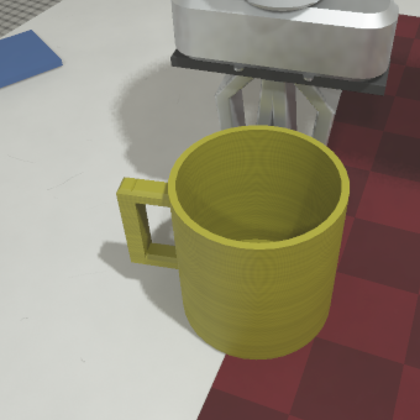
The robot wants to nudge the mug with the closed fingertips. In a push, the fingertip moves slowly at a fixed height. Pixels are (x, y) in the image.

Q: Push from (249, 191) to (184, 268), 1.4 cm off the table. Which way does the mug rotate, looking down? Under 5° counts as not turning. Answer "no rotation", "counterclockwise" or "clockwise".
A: counterclockwise
